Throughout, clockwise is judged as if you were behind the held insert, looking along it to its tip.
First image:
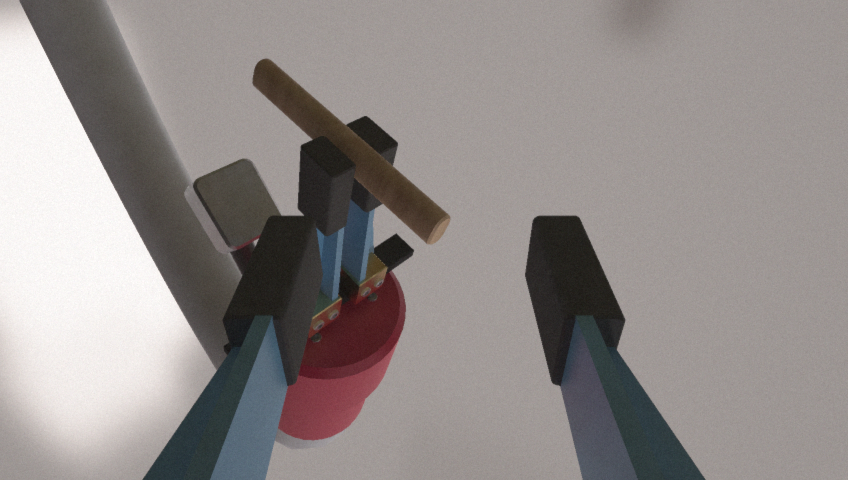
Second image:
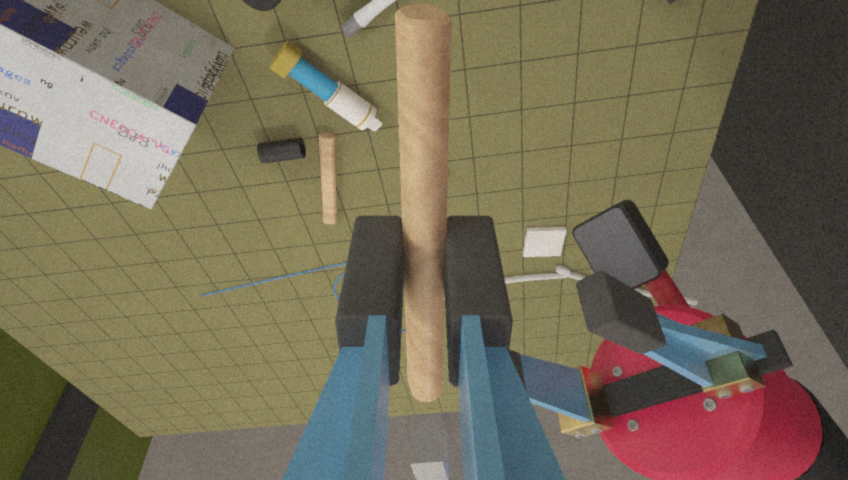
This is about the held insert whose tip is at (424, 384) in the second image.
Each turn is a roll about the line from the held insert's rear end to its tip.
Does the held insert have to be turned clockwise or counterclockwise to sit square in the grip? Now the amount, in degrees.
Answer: Clockwise, 14°
